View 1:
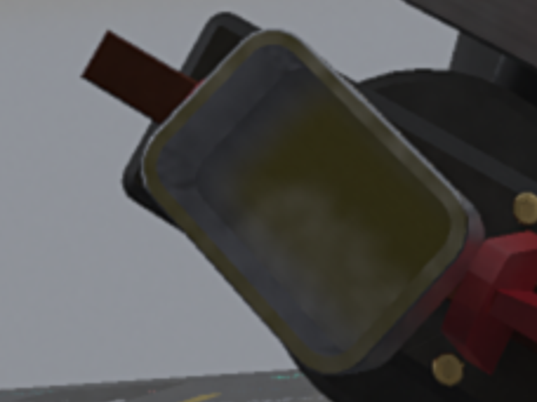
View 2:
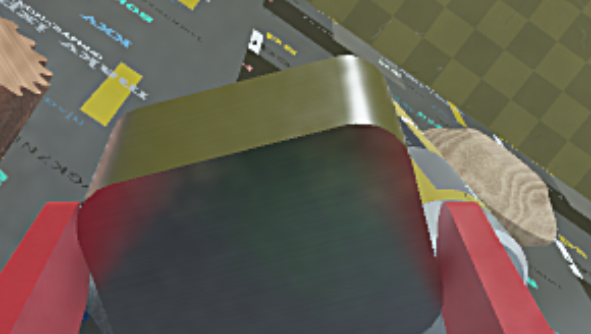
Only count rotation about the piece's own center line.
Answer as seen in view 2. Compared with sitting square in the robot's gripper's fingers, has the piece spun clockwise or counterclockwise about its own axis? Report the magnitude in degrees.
counterclockwise, 15°
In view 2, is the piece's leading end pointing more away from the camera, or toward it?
away
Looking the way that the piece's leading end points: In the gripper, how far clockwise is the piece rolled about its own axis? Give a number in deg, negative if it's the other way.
-15
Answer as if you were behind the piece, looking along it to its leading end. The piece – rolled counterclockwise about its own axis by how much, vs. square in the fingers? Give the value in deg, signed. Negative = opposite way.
15
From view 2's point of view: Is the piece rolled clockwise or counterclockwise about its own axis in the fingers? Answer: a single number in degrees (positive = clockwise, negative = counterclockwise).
-15
